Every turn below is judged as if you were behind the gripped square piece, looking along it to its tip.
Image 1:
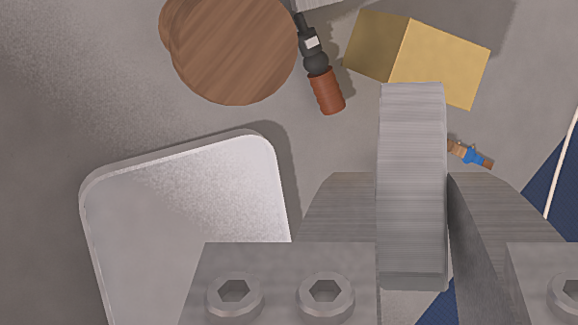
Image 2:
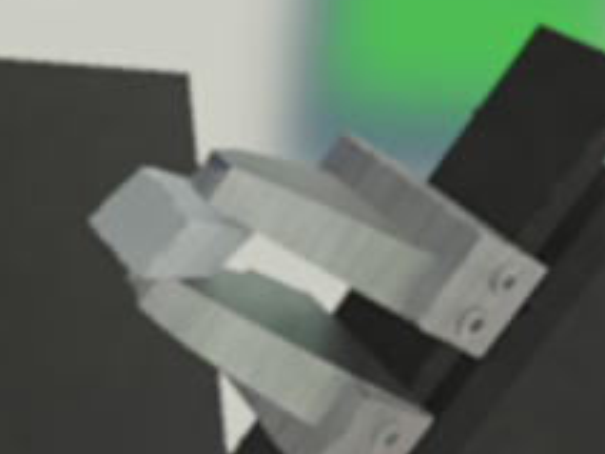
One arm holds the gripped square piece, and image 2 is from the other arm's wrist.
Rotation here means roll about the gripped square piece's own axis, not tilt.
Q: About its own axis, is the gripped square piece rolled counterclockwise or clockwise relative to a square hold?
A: Counterclockwise
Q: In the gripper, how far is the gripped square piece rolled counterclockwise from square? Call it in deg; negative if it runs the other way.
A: 10
